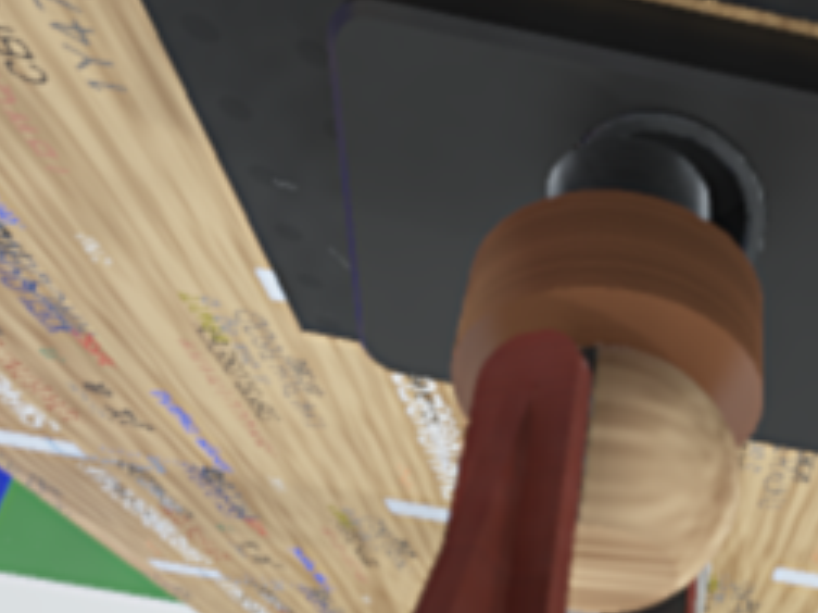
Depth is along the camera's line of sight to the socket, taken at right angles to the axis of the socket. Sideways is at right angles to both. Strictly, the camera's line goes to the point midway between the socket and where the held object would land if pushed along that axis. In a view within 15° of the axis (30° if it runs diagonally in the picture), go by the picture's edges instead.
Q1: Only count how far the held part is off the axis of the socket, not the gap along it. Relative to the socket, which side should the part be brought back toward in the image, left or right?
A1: Right
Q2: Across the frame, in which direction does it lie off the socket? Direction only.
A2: left
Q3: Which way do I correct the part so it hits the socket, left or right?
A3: right
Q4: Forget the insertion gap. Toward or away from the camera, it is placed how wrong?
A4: Too much toward the camera
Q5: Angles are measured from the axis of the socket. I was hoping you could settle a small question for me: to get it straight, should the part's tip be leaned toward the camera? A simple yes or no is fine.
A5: No
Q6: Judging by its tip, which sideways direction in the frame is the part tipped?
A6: Left
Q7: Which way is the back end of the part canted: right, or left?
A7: It's canted right.
